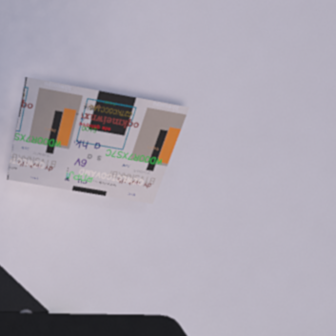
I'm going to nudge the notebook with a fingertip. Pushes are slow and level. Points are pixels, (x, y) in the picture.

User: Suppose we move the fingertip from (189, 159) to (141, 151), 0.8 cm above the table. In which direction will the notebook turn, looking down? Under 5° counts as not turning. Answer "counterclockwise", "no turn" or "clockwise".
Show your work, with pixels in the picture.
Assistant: In the picture, it goes mostly left.
The center of mass is at (92, 143).
The push's line passes through the center of mass.
Pushing left, through the center of mass, slides it with almost no turn.
Answer: no turn
